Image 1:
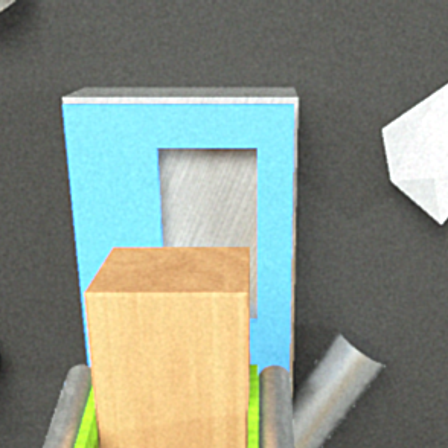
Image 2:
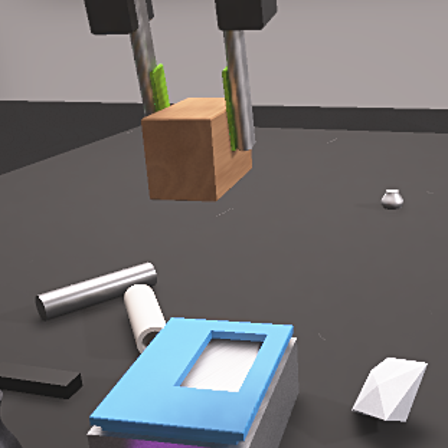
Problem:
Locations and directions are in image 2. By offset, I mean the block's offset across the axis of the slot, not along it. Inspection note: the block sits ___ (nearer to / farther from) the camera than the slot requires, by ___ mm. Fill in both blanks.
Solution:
Nearer to, 5 mm
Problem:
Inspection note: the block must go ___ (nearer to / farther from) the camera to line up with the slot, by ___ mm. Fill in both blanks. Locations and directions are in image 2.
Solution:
Farther from, 5 mm
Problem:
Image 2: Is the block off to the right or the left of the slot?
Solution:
It's off to the left.
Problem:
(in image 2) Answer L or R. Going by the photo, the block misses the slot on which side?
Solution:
L
